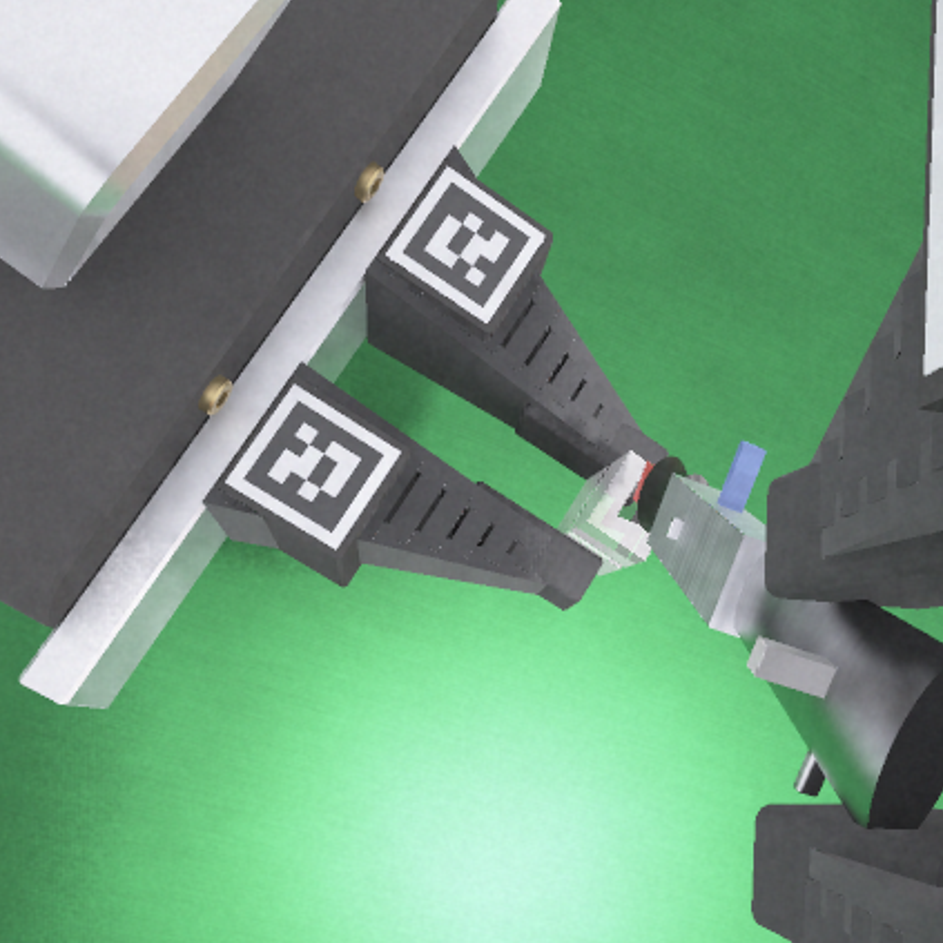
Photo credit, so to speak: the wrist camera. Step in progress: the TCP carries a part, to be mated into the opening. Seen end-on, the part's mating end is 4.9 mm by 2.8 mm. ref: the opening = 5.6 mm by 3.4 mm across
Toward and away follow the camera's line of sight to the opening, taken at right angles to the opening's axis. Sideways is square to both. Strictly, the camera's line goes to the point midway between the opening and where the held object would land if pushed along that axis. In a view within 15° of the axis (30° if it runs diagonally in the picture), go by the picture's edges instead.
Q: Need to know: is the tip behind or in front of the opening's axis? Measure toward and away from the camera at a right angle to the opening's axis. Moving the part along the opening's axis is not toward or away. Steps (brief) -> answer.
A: Tip at (650, 483), opening at (638, 505)
Gap along the axis ≈ 10.4 mm
Pushed straight in, it lands at (625, 496)
Its miss has a component of 7.0 px toward the viewer
Scale that way ≈ 7.11 px/mm
Offset = 7.0 / 7.11 = 1.0 mm
Answer: In front
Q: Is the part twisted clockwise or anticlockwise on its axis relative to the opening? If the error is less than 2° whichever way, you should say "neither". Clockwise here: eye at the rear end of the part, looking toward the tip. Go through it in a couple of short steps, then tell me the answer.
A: Across its tip, its midline runs from (643, 501) to (657, 464)
Matched to the opening, that would run from (639, 499) to (661, 467)
So it's rolled about 16° anticlockwise
Answer: Anticlockwise
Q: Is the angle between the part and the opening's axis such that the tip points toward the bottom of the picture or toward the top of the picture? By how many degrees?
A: 13° up
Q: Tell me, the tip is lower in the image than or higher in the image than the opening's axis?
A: Higher
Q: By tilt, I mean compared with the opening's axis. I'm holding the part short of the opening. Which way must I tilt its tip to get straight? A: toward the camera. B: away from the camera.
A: A
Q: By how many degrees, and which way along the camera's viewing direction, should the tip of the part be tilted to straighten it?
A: 17° toward the camera
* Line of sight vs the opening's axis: 20°
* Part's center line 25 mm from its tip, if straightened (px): (728, 440)
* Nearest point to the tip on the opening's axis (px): (663, 492)
